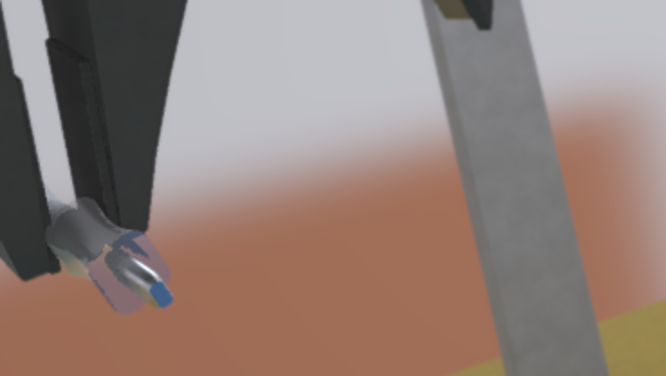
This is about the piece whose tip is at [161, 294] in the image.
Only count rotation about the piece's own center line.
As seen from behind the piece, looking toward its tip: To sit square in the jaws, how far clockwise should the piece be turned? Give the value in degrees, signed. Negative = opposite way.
-18

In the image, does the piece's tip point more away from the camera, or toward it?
Toward

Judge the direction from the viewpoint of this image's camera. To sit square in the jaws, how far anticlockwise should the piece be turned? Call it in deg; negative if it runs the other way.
-18

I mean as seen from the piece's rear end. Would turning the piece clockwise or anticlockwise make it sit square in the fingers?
Anticlockwise

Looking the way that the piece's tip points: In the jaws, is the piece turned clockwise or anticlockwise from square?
Clockwise
